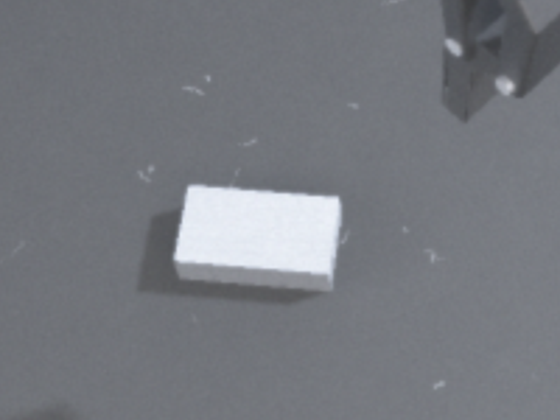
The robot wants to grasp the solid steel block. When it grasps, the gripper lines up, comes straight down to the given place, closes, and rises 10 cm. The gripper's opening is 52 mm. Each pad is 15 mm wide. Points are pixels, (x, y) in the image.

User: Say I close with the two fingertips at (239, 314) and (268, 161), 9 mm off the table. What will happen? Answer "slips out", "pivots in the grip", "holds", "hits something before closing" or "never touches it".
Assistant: holds
